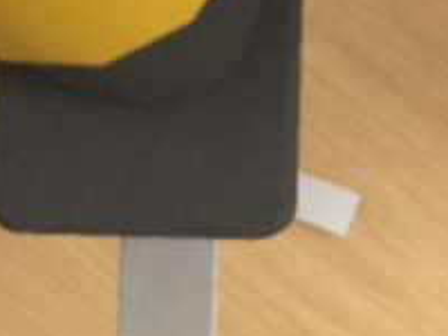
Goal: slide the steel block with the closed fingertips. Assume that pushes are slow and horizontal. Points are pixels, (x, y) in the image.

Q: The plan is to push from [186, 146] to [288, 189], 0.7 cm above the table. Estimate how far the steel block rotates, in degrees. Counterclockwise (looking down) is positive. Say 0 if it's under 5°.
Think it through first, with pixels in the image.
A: In the image, it goes mostly right.
The center of mass is at [316, 201].
The push's line passes through the center of mass.
Pushing right, through the center of mass, slides it with almost no turn.
Answer: 0
